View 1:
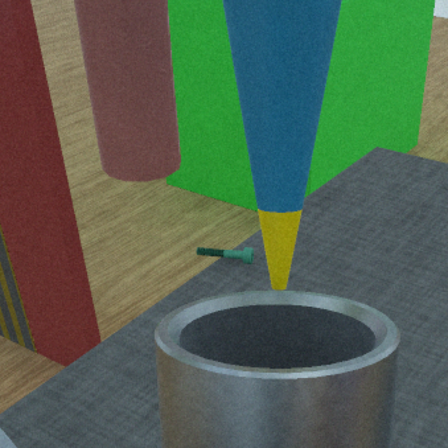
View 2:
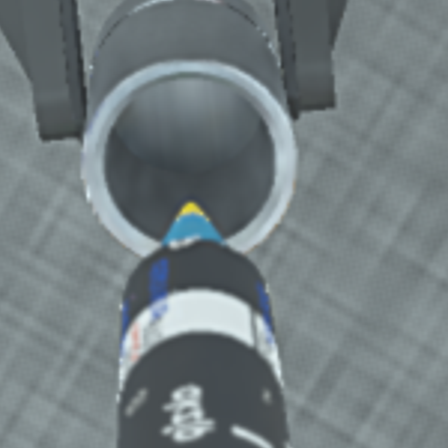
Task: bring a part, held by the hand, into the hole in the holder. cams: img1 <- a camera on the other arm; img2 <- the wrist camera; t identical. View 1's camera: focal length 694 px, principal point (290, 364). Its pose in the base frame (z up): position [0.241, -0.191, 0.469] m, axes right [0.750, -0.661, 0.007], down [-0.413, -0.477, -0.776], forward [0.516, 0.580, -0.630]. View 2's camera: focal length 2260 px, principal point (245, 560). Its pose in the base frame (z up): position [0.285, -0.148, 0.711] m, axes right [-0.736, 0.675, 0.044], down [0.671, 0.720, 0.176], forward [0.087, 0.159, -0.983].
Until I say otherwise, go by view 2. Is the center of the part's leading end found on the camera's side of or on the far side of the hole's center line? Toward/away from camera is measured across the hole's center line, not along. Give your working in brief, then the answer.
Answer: View 2: leading end at (190, 209), hole at (190, 167)
View 1: leading end at (279, 288), hole at (277, 325)
Let g be the gap along the axis, d the offset away from view 2's camera, and s the offset to the right in view 2
s ≈ -0.2 mm
In view 2 it looks 5.2 mm out along the axis: 0.28 g + 0.96 d = 5.2
In view 1 it looks 4.3 mm out along the axis: 0.94 g + 0.34 d - 0.01 s = 4.3
Solving: g = 2.9 mm, d = 4.6 mm
=> far side
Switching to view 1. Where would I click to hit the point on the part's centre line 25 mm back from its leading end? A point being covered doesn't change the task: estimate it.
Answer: (281, 50)
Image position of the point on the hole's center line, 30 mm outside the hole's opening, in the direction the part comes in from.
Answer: (280, 24)
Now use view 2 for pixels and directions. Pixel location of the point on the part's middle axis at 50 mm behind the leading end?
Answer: (198, 352)
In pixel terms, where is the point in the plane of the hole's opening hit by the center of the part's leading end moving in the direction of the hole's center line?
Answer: (190, 202)
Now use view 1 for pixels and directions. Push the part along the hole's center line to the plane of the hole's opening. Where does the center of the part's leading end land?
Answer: (278, 311)
